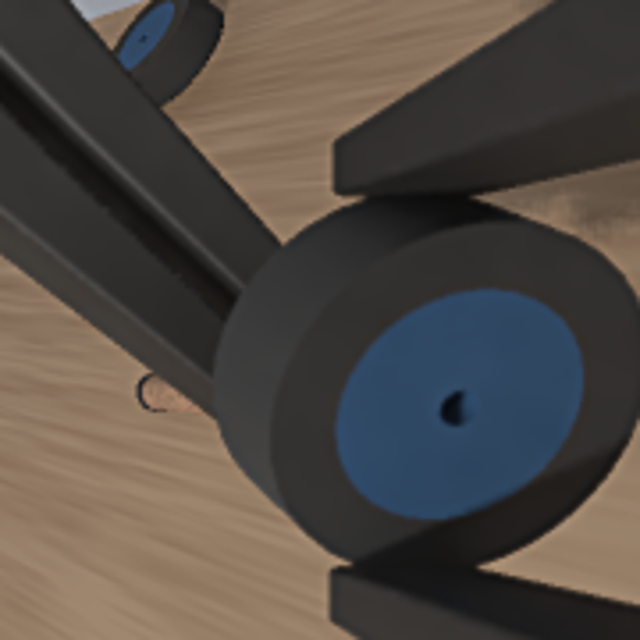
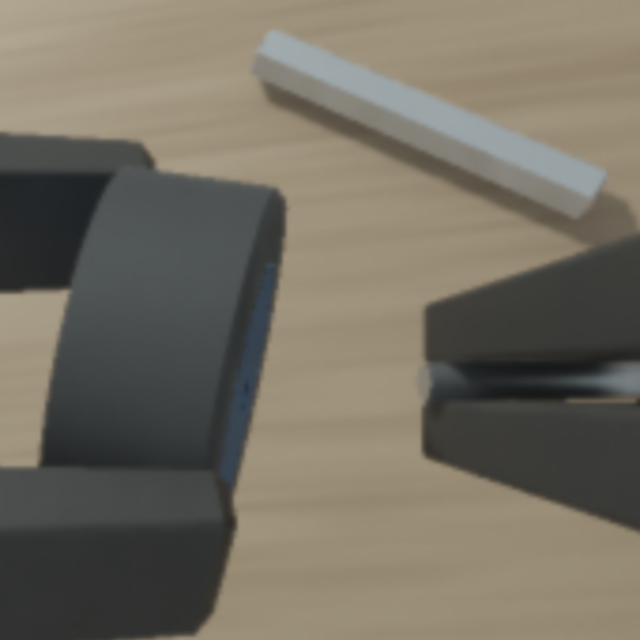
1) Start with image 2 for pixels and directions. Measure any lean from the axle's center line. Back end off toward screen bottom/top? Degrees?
Toward screen top, 12°

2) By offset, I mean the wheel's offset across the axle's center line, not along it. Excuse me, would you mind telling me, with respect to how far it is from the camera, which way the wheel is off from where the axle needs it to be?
Too near the camera

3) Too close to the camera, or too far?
Too close.

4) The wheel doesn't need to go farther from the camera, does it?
Yes, it does.

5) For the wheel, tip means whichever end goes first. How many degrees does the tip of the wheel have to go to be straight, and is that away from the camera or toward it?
18°, away from the camera
